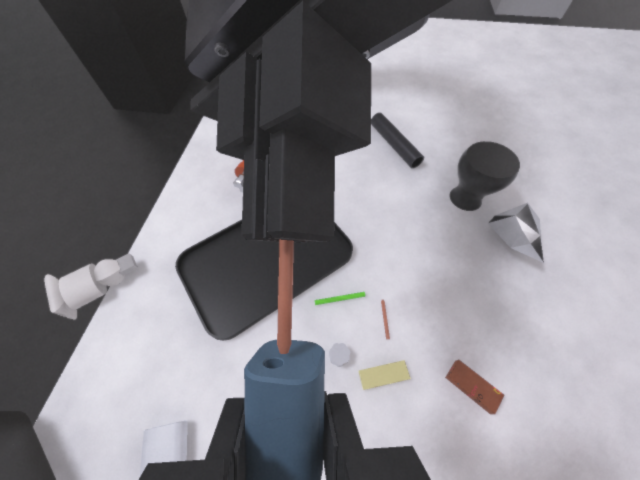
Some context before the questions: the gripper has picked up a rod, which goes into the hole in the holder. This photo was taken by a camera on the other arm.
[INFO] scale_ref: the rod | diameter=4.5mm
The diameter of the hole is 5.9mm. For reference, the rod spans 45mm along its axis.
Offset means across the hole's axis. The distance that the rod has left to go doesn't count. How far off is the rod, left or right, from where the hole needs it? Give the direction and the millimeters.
3.2 mm right
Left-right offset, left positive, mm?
-3.2 mm
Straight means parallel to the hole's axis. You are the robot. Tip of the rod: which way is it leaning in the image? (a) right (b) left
b
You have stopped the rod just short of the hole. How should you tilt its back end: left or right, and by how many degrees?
Left, 2°
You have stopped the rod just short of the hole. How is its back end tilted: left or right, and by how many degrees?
Right, 2°
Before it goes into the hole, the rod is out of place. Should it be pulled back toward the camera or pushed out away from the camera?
Pulled back
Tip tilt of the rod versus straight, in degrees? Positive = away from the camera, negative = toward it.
-10°
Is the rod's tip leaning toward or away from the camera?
It's leaning toward the camera.
